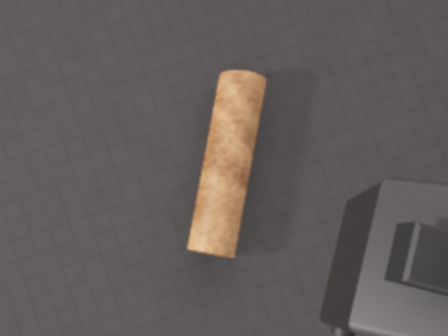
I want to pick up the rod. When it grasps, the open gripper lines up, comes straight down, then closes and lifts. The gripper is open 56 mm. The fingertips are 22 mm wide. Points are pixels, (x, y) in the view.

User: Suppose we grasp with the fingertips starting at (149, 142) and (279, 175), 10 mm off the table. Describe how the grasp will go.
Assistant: It's held firmly, and lifts cleanly.
